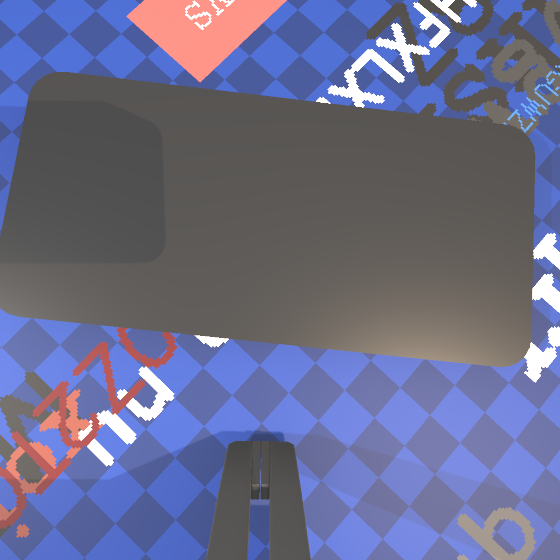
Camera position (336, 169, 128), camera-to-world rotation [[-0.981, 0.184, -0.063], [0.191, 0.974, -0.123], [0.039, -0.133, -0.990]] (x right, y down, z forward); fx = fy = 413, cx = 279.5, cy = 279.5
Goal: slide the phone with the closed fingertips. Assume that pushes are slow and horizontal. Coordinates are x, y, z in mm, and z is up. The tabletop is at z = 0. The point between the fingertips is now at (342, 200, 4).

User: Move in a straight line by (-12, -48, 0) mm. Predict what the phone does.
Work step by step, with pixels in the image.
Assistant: The push goes from (261, 446) to (271, 274).
In the image, it goes mostly up.
The center of mass is at (275, 219).
The push's line passes through the center of mass.
Pushing up, through the center of mass, slides it with almost no turn.
Answer: It slides along with almost no turn.
